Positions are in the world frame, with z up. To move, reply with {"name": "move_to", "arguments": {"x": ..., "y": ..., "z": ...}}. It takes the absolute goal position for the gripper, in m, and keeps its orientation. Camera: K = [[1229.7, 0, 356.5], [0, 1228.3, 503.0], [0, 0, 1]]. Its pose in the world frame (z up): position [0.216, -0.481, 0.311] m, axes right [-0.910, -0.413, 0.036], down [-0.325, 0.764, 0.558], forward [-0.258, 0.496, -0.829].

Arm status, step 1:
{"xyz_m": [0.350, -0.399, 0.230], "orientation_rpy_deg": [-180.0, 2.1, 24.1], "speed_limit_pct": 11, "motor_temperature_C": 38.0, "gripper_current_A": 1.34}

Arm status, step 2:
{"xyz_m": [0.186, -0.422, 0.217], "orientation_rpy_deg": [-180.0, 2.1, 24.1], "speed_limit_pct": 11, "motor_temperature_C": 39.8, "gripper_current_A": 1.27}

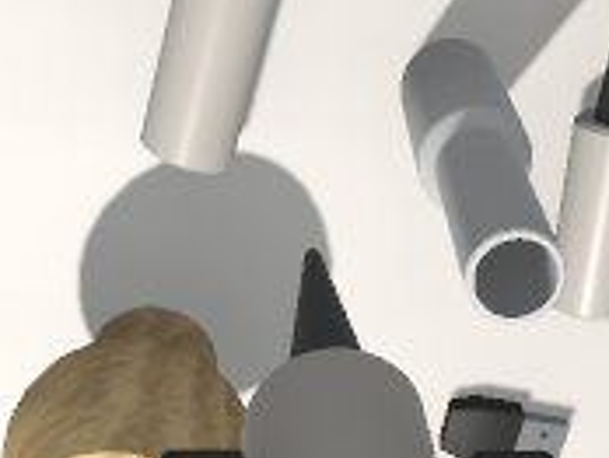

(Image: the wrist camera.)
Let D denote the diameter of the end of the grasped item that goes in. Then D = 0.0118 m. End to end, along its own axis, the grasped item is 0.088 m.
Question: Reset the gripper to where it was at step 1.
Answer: {"name": "move_to", "arguments": {"x": 0.350, "y": -0.399, "z": 0.230}}
